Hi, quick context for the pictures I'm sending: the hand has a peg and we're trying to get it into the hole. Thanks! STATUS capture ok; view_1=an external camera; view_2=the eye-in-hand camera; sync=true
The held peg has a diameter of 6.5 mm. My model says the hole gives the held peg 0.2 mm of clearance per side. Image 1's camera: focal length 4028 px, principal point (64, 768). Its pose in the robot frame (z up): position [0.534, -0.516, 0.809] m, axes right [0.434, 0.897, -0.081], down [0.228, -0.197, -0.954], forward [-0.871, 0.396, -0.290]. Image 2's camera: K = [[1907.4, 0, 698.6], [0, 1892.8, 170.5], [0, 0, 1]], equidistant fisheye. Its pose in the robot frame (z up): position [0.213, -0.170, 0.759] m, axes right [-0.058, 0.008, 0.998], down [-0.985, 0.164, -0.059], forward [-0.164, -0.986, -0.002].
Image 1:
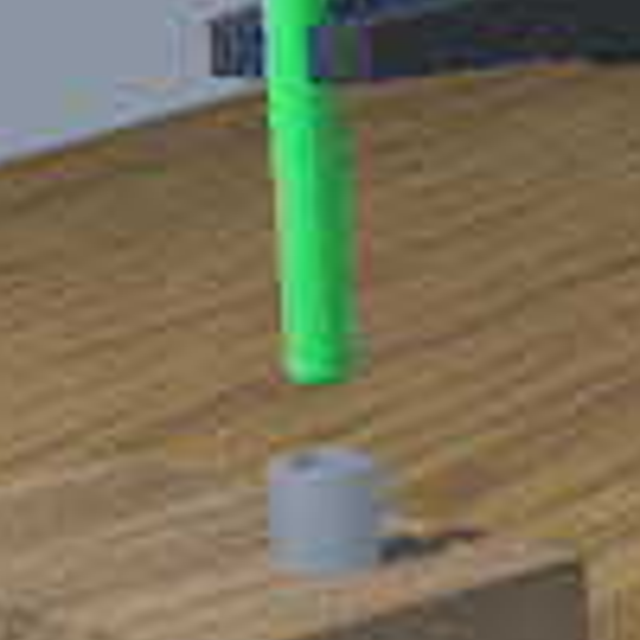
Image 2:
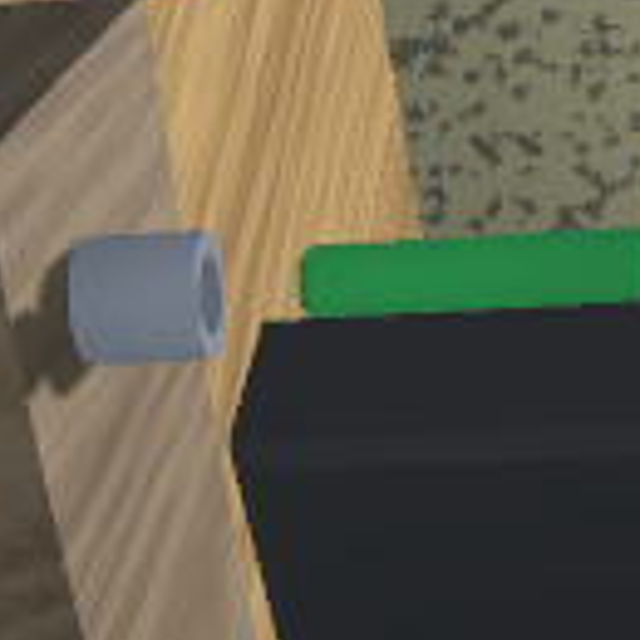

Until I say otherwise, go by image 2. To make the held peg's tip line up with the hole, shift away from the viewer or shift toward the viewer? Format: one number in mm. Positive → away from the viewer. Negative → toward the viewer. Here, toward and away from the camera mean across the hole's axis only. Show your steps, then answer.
Image 2: leading end at (302, 284), hole at (210, 294)
Image 1: leading end at (319, 383), hole at (319, 461)
Let g be the gap along the axis, d the offset away from image 2's camera, and s the offset downward in image 2
s ≈ -0.5 mm
In image 2 it looks 7.8 mm out along the axis: 0.97 g + 0.26 d = 7.8
In image 1 it looks 0.4 mm across the axis (right is positive): -0.96 d - 0.28 s = 0.4
Solving: g = 8.1 mm, d = -0.3 mm
So: 0.3
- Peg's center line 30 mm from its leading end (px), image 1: (300, 87)
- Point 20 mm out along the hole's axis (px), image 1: (307, 267)
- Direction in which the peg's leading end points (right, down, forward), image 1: [0.08, 0.95, 0.29]
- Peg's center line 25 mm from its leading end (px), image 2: (601, 267)
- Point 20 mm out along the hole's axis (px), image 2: (443, 282)
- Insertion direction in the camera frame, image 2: [-1.00, 0.06, 0.00]
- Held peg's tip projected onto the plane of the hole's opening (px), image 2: (209, 288)
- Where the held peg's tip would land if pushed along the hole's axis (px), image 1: (324, 461)

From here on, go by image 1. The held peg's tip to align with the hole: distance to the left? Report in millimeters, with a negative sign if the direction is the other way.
0.4
